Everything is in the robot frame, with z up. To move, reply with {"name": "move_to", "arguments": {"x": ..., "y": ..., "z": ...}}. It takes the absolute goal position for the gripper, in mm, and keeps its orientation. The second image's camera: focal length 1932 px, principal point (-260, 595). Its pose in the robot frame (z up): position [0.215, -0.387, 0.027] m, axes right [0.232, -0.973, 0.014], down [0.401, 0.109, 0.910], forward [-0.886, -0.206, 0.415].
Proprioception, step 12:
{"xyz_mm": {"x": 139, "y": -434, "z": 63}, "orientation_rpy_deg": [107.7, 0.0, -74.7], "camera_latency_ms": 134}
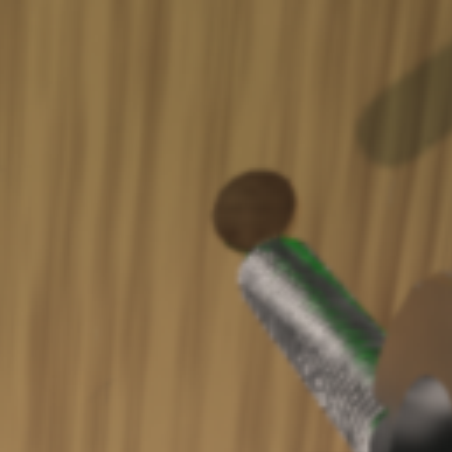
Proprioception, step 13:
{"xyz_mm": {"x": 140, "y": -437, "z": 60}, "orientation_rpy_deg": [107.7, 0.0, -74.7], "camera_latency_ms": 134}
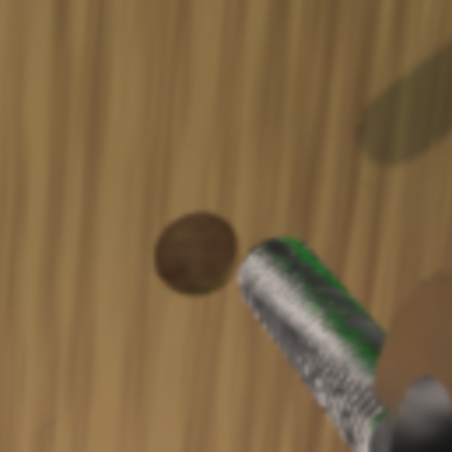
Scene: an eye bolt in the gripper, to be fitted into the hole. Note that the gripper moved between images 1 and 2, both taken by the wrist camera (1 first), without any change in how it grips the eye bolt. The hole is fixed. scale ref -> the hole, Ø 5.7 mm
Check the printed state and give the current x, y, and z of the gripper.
{"x": 140, "y": -437, "z": 60}
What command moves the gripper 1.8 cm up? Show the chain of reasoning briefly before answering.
Now at {"x": 140, "y": -437, "z": 60}
Move by {"x": 0, "y": 0, "z": 18}
x: 140 + 0 = 140
y: -437 + 0 = -437
z: 60 + 18 = 78
Final answer: {"name": "move_to", "arguments": {"x": 140, "y": -437, "z": 78}}
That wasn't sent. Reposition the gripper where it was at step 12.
{"name": "move_to", "arguments": {"x": 139, "y": -434, "z": 63}}
